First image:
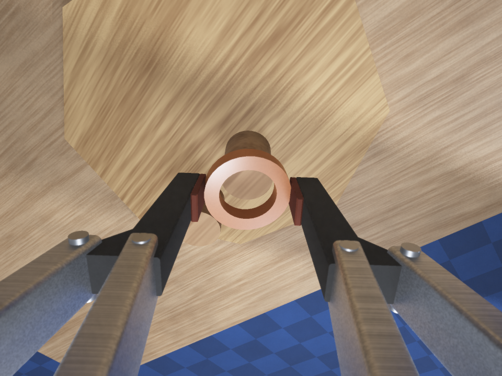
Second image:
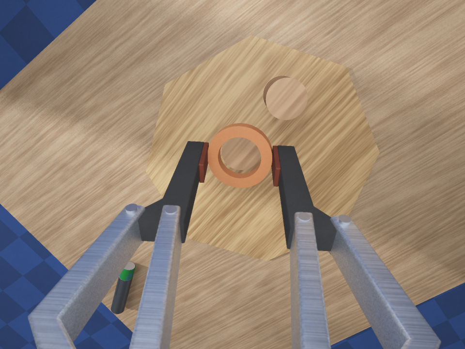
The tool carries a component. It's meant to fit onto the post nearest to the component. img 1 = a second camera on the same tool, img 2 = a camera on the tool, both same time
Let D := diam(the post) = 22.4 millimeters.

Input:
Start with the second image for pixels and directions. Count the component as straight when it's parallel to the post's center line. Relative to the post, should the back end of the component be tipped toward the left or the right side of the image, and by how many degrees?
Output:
Toward the right side, 6 degrees
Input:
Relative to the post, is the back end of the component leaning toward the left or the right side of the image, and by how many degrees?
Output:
Toward the left side, 6 degrees
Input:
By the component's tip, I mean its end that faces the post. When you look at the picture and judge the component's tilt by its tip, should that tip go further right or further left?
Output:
The tip should go further left.
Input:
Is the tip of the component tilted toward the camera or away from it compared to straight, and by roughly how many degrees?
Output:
Toward the camera, 3°
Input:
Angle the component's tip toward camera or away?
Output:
away
